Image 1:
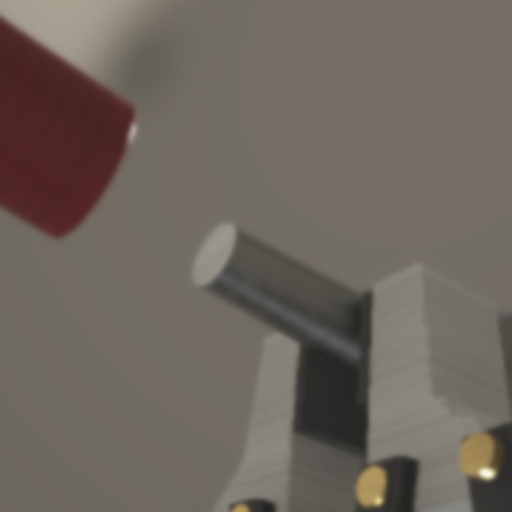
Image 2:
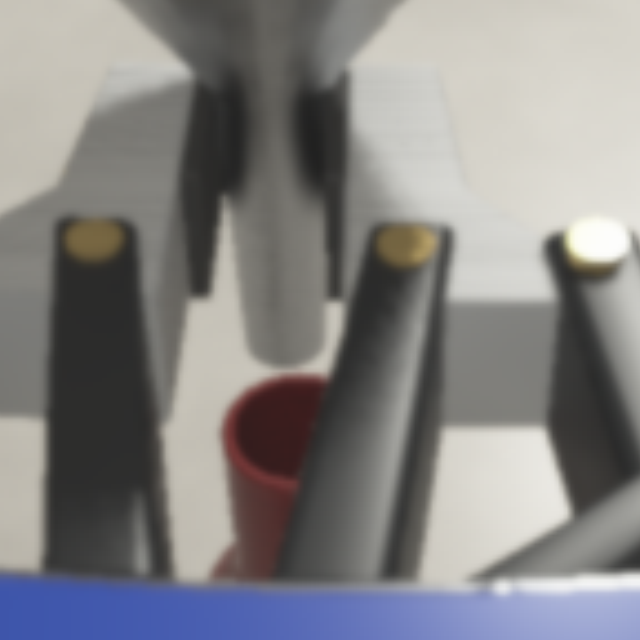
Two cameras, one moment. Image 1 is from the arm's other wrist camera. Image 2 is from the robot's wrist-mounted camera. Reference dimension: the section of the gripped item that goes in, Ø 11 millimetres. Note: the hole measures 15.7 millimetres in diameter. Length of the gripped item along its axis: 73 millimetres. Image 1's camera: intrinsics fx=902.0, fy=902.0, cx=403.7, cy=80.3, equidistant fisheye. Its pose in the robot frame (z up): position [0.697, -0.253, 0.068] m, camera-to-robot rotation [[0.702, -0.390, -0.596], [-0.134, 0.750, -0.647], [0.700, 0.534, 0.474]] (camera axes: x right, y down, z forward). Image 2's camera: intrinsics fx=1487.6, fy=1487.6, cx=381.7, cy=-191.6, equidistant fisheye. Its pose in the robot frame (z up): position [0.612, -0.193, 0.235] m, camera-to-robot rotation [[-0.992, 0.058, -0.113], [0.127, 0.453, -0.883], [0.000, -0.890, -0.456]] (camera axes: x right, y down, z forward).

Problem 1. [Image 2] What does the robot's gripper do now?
Shift the gripped item 2.0 mm further from the camera. Then guide it straight in.
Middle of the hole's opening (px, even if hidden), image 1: [92, 171]
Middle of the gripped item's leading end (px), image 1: [213, 254]
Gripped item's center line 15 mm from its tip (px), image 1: [304, 305]
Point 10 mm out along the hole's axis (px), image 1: [160, 212]
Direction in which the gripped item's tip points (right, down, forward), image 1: [-0.70, -0.53, -0.48]
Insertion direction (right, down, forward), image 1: [-0.70, -0.53, -0.47]
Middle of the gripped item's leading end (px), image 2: [285, 339]
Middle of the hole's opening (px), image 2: [299, 428]
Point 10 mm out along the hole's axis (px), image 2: [296, 373]
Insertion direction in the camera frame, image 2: [0.00, 0.89, 0.46]
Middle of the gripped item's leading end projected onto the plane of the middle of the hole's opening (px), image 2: [292, 441]
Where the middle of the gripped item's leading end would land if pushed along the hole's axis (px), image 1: [91, 182]

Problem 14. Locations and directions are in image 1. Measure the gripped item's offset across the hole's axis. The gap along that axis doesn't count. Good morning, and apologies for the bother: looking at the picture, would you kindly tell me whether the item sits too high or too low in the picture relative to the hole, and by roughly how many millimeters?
Too low, by 1.2 mm

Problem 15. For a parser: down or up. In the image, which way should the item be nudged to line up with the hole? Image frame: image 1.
up
